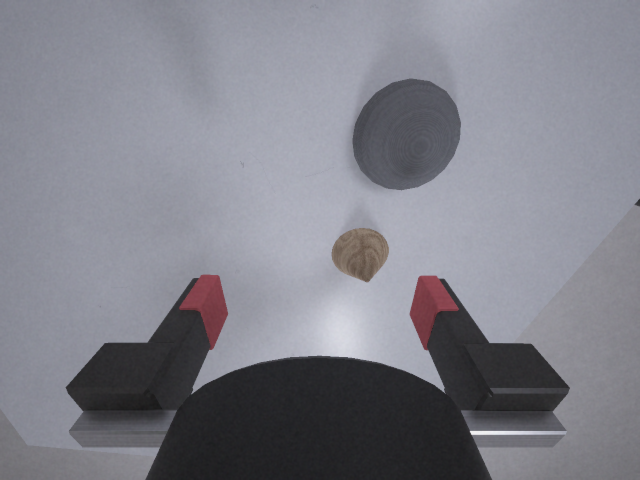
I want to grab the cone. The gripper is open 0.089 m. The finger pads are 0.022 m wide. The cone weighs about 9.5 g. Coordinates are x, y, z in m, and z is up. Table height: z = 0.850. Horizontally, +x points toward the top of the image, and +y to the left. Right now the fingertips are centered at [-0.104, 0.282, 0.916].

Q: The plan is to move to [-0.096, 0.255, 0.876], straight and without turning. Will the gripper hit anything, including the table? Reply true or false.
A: false

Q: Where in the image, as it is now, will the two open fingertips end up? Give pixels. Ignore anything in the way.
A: [291, 240] and [440, 240]

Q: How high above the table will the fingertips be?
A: 0.026 m

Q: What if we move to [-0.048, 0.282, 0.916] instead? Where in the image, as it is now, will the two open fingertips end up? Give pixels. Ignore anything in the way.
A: [196, 178] and [441, 179]

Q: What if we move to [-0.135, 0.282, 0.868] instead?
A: [255, 282] and [382, 282]

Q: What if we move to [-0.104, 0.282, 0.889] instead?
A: [240, 263] and [397, 263]

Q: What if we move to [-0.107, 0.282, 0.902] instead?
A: [234, 282] and [403, 282]

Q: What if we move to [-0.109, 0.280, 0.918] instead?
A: [230, 306] and [417, 306]

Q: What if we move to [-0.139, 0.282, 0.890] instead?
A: [248, 311] and [389, 311]
